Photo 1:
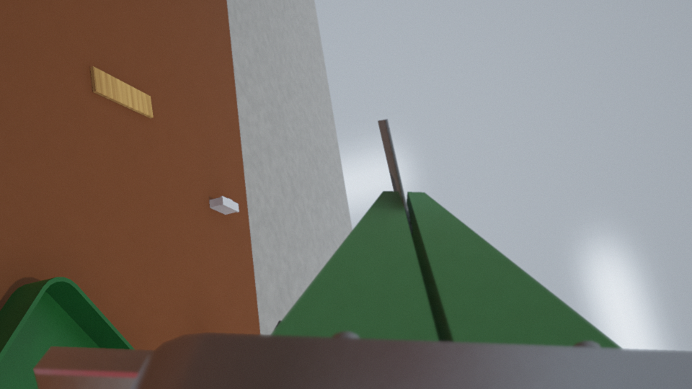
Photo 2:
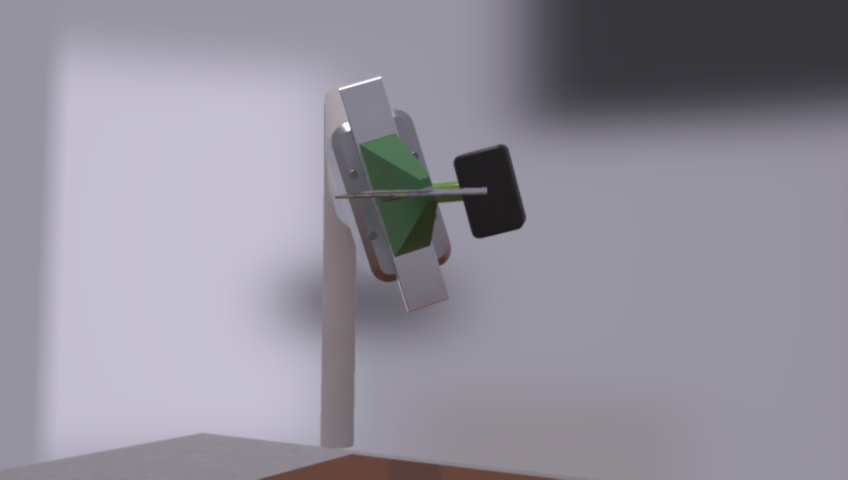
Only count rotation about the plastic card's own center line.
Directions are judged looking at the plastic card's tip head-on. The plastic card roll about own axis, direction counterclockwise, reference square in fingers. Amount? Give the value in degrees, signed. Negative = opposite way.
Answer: -15
